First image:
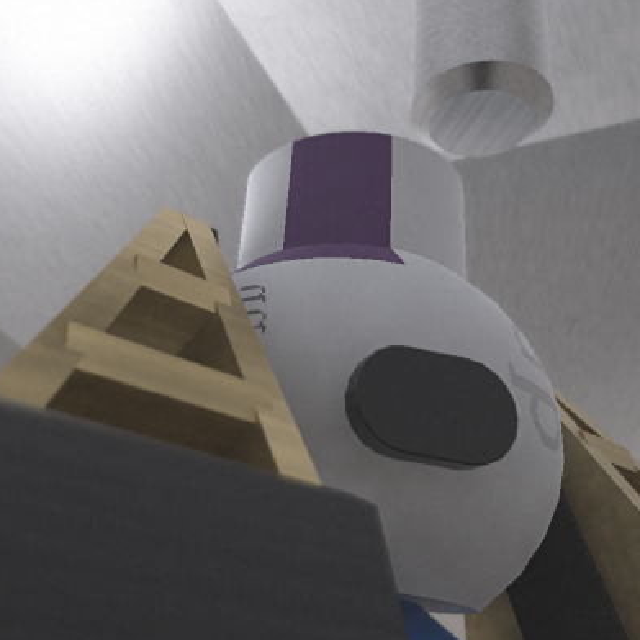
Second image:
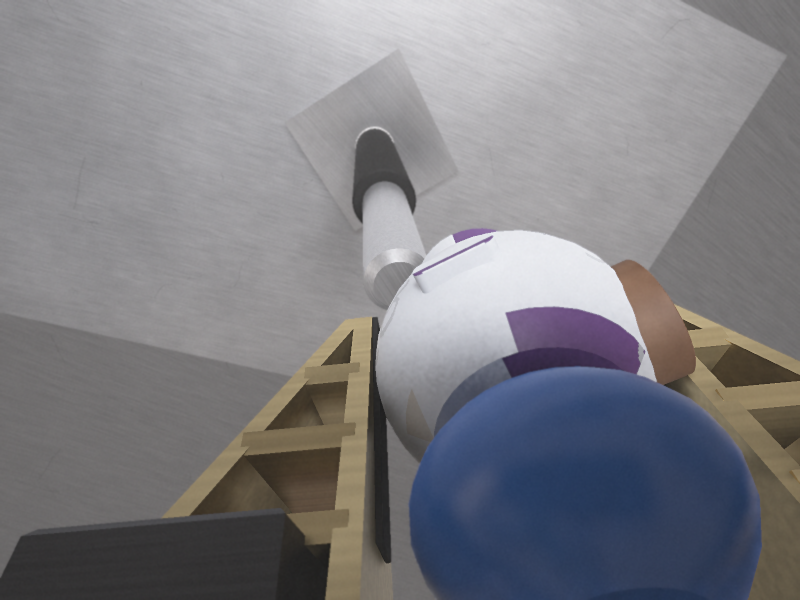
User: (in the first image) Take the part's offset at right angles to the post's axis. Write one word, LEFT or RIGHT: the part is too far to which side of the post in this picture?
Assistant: LEFT
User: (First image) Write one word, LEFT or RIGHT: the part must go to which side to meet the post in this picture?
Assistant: RIGHT
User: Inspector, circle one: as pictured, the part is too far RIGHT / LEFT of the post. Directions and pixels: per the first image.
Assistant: Left
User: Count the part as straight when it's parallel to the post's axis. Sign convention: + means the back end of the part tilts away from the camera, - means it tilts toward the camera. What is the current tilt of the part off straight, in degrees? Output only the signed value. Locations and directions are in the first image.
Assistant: +3
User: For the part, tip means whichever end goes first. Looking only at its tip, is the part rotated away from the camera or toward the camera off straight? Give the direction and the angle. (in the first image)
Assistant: Toward the camera, 3°
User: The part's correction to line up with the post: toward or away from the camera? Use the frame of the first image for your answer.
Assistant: Away
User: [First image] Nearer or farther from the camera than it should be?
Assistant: nearer
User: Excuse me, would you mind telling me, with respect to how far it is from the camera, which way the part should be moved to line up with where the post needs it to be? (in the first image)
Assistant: Farther from the camera
